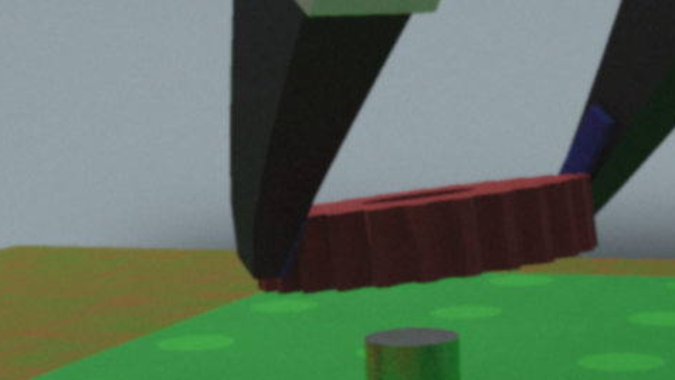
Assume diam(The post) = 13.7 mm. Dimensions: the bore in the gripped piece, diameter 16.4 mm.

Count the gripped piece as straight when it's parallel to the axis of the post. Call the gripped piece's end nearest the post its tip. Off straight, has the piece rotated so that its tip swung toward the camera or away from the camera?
Toward the camera
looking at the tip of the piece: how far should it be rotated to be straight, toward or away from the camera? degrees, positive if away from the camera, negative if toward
+3°
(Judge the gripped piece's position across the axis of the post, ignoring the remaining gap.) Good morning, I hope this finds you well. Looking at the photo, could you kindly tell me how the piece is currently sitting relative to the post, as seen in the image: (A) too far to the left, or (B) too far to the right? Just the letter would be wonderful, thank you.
B
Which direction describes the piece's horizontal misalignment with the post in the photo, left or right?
Right
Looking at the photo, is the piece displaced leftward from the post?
No
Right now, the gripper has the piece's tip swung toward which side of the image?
Right
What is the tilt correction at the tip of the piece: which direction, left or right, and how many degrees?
Left, 6°
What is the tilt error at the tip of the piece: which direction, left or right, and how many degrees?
Right, 6°
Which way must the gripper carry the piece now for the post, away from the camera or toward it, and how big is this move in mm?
Away from the camera, 3.3 mm.
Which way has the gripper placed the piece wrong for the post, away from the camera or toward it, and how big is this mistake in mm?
Toward the camera, 3.3 mm.
